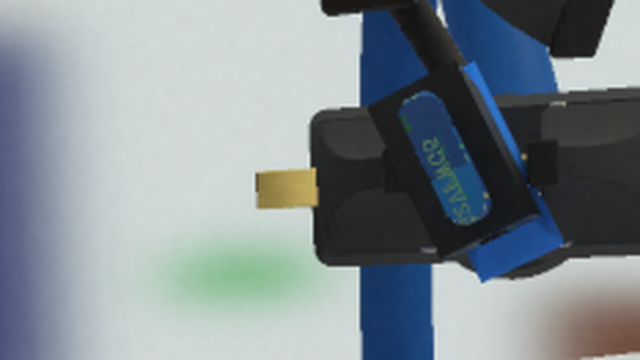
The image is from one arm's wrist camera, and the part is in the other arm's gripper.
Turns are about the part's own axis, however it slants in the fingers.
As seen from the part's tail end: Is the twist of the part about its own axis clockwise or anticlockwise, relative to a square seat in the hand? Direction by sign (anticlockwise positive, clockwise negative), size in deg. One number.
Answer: -23.5
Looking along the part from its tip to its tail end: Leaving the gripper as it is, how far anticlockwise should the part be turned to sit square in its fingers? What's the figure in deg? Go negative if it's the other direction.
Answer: -23.5
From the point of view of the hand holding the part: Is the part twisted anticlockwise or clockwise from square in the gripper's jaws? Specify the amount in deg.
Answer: Clockwise, 23.5°
